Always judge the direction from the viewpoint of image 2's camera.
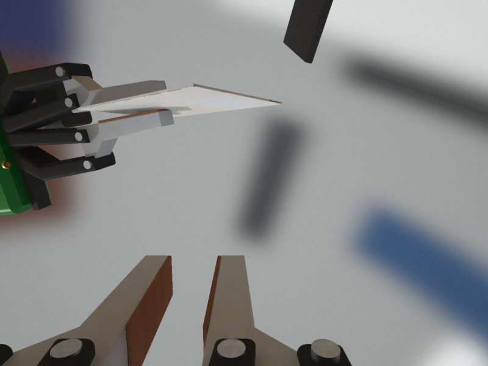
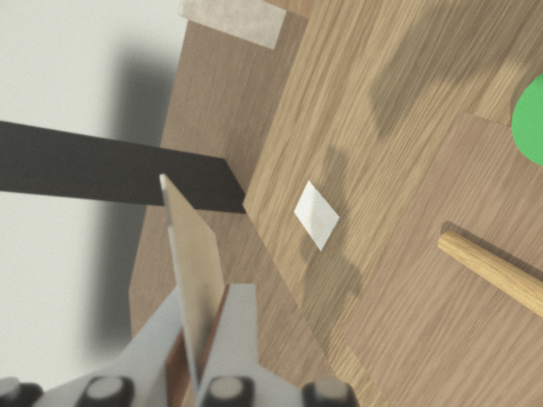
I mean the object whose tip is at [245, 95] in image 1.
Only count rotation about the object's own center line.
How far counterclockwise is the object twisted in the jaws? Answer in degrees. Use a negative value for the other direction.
12
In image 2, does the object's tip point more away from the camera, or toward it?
away
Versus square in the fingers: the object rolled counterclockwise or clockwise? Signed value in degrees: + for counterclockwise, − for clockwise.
12
